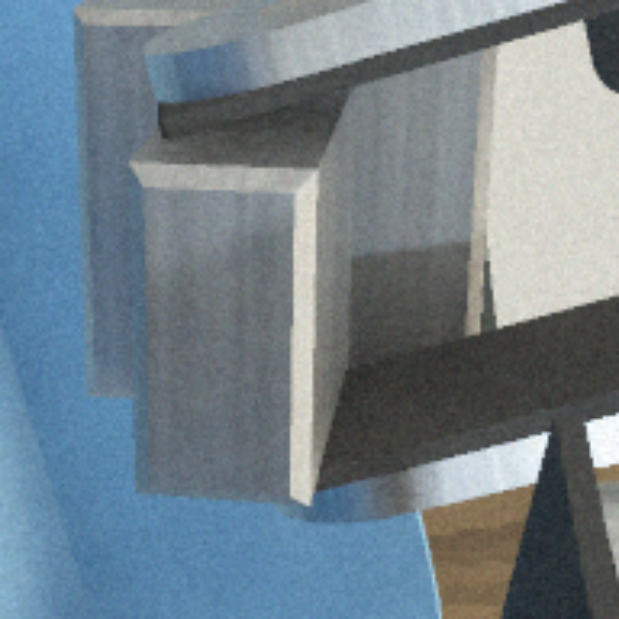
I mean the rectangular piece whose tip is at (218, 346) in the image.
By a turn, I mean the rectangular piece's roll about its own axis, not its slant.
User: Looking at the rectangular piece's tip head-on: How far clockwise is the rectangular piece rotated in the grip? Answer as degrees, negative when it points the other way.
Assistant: 16
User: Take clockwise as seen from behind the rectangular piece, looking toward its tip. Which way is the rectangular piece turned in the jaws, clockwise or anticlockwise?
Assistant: anticlockwise
